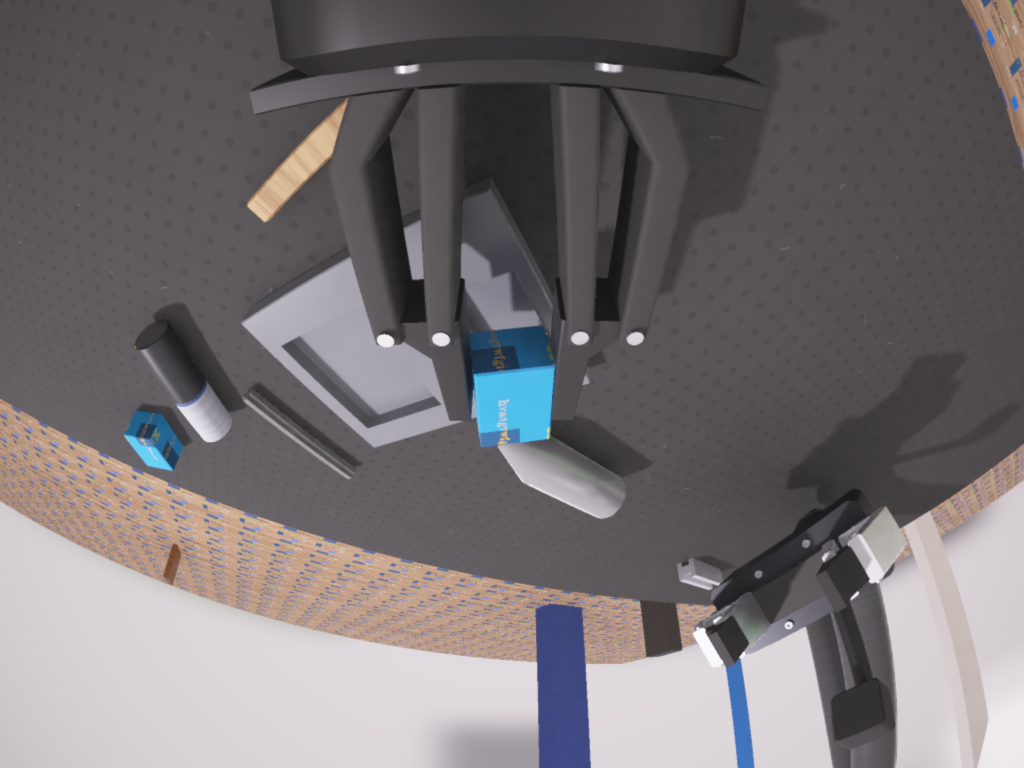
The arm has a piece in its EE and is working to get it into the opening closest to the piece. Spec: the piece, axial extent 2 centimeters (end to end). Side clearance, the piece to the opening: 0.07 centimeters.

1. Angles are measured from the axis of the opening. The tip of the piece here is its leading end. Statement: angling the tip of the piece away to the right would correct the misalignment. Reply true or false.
true
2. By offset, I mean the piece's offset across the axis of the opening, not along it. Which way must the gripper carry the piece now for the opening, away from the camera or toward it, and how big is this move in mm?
Toward the camera, 4.0 mm.
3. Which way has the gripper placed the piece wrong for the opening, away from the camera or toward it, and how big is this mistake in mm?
Away from the camera, 4.0 mm.
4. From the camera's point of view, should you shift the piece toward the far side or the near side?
The near side
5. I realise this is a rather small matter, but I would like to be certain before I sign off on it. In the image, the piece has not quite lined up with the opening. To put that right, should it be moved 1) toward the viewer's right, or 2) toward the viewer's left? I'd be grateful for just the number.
2
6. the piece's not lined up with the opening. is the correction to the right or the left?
to the left
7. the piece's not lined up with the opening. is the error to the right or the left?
to the right
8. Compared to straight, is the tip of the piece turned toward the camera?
No
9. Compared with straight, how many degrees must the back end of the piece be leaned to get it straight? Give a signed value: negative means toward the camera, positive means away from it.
+2°
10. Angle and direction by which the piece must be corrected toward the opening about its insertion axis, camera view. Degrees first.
25° counterclockwise
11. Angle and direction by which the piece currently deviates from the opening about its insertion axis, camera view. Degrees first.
25° clockwise
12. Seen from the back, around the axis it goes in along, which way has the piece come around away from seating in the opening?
Clockwise
